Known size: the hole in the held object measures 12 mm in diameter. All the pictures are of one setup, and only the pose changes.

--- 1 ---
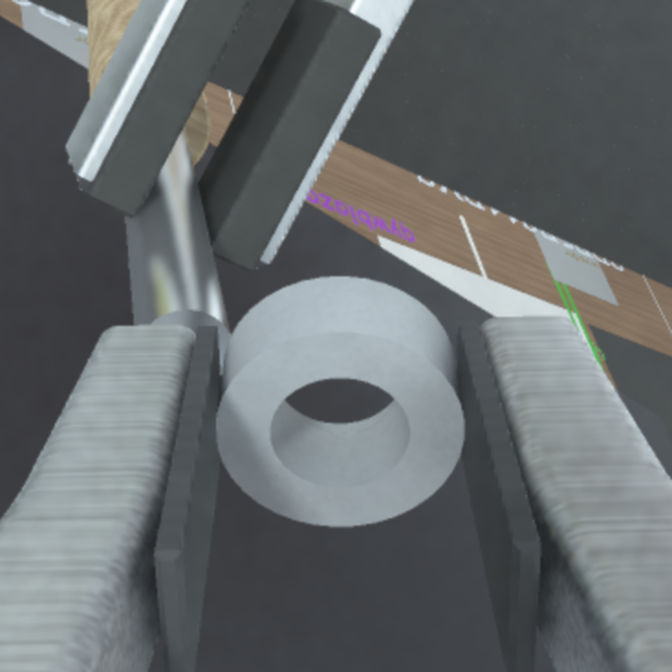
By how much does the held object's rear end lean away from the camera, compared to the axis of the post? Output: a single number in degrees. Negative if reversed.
2
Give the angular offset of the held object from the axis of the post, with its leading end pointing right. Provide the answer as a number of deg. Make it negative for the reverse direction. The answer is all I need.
11
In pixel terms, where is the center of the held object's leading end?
(339, 372)
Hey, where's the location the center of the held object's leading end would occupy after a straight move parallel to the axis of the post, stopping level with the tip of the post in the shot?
(322, 326)

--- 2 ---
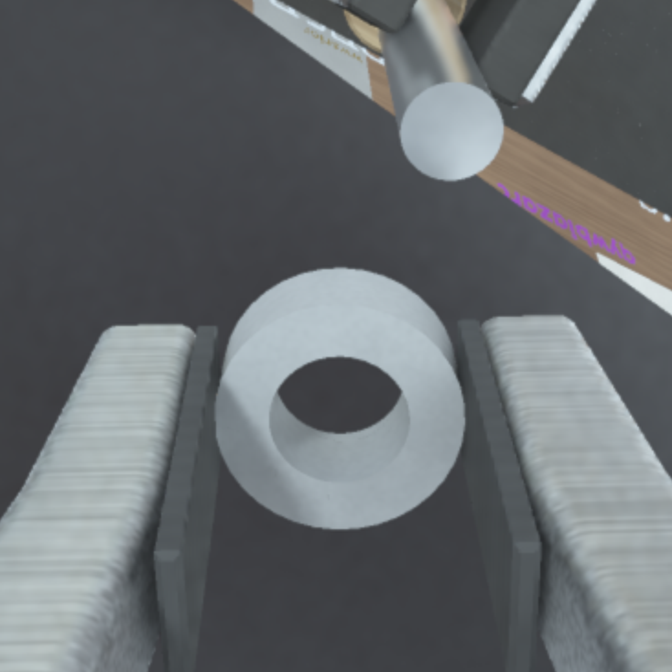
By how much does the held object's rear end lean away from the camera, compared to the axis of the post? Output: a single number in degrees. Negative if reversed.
-3
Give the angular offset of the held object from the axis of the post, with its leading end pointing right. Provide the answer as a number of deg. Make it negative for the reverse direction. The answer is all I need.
1
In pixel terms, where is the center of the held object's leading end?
(339, 375)
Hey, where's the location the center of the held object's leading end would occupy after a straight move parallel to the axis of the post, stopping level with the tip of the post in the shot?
(338, 346)

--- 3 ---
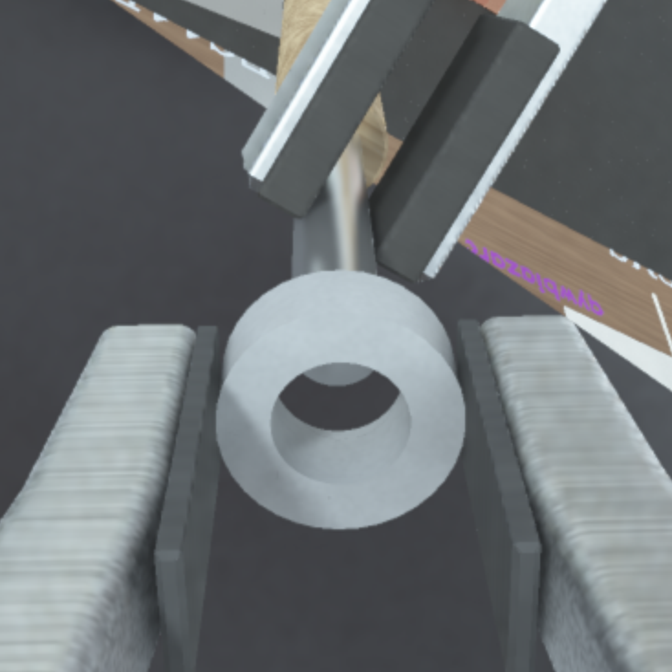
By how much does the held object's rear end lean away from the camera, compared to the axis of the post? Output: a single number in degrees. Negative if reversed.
0
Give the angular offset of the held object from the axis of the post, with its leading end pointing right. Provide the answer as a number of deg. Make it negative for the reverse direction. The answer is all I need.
0
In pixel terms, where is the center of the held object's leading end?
(338, 374)
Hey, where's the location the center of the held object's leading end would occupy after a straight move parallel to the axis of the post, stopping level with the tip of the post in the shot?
(337, 343)

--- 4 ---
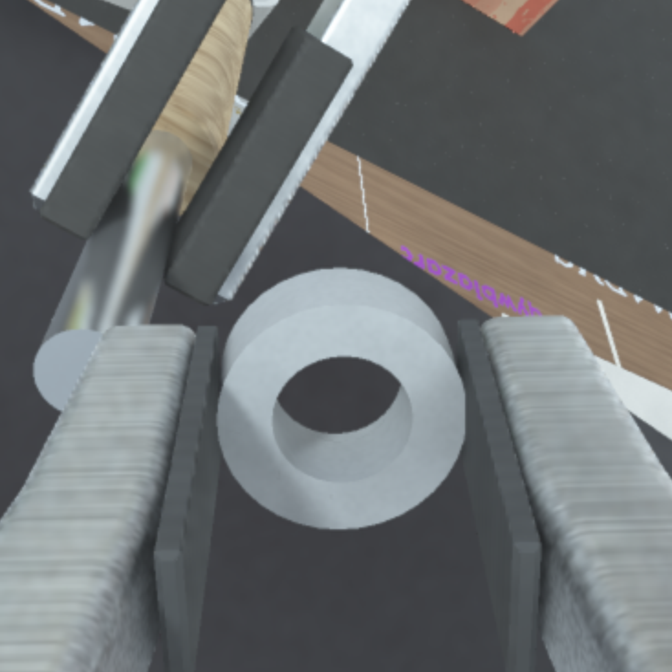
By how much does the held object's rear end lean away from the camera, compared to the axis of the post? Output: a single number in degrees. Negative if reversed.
-4
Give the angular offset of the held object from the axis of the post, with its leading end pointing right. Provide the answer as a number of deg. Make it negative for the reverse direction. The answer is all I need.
-1
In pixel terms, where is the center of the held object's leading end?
(336, 375)
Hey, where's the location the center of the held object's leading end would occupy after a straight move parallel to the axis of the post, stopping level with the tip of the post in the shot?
(336, 371)
